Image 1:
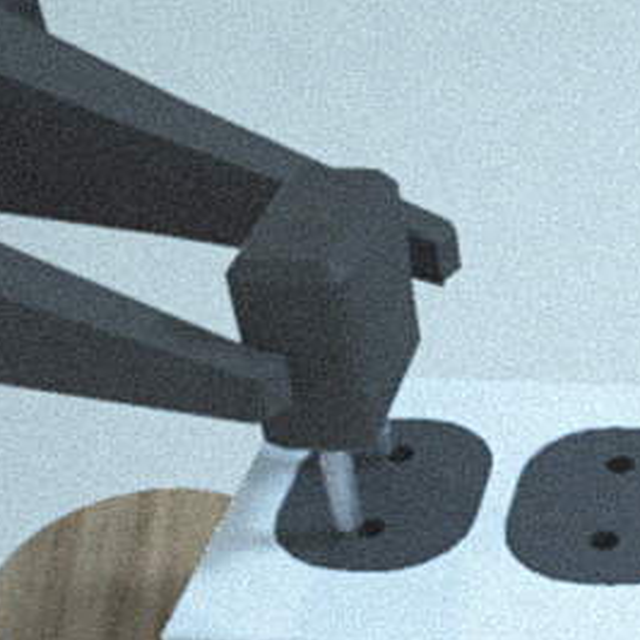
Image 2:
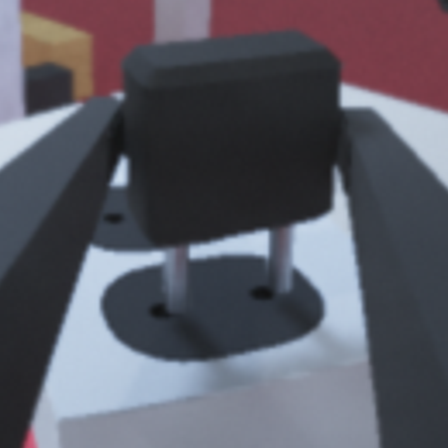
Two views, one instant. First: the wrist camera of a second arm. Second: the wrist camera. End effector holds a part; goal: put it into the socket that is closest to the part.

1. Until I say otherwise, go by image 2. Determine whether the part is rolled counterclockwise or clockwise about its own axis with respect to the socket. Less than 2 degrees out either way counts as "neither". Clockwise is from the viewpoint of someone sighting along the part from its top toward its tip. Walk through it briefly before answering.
Across its tip, its midline runs from [166, 311] to [289, 285]
Matched to the socket, that would run from [166, 311] to [290, 286]
So it's rolled about 1° counterclockwise
=> neither
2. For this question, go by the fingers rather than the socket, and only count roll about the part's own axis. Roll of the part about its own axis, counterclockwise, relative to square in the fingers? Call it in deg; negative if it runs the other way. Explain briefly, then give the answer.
Across its tip, its midline runs from [166, 311] to [289, 285]
Square in the fingers, that would run from [163, 296] to [295, 300]
So it's rolled about 24° counterclockwise
=> 24
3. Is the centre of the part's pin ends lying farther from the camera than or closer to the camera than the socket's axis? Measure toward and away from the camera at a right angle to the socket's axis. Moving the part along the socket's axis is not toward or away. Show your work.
Image 2: tip at [229, 299], socket at [213, 302]
Image 1: tip at [364, 487], socket at [385, 490]
Let g be the gap along the axis, d the offset away from image 2's camera, and s the offset to the right in image 2
s ≈ 2.9 mm
In image 2 it looks 0.7 mm out along the axis: 0.83 g + 0.56 d - 0.01 s = 0.7
In image 1 it looks 0.9 mm out along the axis: 0.8 g - 0.4 d - 0.44 s = 0.9
Solving: g = 1.9 mm, d = -1.6 mm
=> closer
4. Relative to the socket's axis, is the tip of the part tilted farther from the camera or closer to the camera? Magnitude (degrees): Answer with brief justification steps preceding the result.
Tip at [229, 299]
30 mm back along its center line: [231, 144]
If it were straight, that would be at [235, 143]
The difference has a component of 0.6 px closer to the camera
At about 2.42 px/mm, that's 0.6 / 2.42 = 0.2 mm
Its top leans asin(0.2 / 30) = 0° that way
=> 0 degrees
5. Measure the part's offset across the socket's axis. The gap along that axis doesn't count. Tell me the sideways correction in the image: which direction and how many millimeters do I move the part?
Left, 2.9 mm
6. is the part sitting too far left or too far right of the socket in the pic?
too far right
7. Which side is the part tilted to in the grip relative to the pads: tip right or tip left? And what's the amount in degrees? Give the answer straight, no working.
1 degree right
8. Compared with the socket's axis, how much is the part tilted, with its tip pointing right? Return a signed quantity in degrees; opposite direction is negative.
1
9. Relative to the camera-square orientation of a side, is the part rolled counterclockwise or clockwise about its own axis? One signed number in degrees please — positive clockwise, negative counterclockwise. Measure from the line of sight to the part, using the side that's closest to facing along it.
-21
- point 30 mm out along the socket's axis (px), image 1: [354, 324]
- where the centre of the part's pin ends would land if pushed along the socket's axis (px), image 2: [229, 308]
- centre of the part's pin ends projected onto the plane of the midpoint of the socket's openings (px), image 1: [366, 497]
